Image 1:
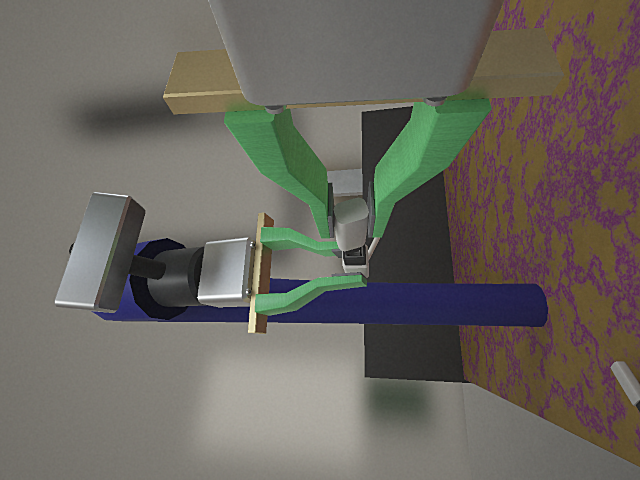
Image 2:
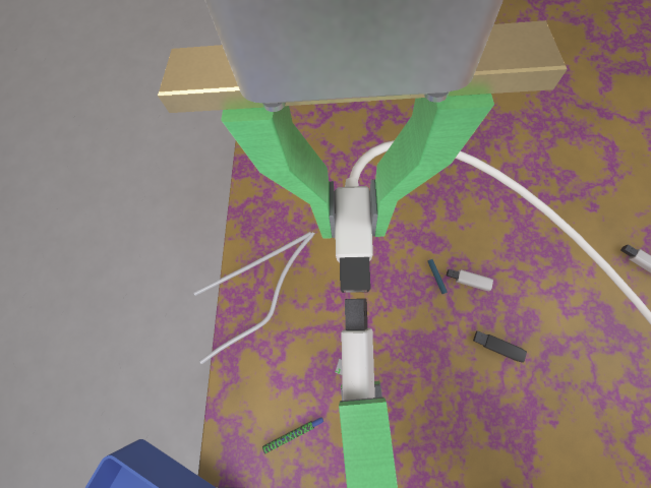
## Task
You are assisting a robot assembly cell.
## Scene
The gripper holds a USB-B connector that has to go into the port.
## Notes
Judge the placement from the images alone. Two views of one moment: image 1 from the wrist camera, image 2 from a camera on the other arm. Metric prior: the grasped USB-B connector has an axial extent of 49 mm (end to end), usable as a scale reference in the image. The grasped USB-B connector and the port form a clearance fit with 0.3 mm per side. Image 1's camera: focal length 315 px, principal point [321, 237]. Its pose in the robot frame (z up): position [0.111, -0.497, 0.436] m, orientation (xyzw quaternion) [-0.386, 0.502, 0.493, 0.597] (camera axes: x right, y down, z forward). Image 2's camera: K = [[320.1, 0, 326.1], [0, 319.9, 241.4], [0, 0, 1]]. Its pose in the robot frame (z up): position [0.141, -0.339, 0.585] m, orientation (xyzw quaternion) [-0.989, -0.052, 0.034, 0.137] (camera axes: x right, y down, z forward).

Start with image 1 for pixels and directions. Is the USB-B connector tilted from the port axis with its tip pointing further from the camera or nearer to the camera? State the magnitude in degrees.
1° further
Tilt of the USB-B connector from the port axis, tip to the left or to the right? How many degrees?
4° left
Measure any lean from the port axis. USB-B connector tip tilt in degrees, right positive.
-4
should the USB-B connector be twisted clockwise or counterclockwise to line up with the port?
clockwise
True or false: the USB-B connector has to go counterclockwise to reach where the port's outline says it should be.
False.
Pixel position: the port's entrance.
[354, 249]
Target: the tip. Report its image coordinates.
[350, 247]
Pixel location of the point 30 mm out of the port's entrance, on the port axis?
[350, 230]
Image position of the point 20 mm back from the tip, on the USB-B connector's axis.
[350, 235]
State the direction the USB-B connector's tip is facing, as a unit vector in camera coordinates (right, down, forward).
[0.08, 0.33, 0.94]
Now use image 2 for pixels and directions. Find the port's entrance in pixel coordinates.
[355, 291]
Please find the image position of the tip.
[356, 298]
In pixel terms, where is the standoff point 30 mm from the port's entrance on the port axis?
[357, 369]
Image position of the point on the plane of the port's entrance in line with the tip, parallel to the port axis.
[356, 290]
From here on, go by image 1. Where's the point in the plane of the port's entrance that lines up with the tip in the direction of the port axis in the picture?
[350, 248]
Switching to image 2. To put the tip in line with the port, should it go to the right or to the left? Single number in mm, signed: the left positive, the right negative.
0.3
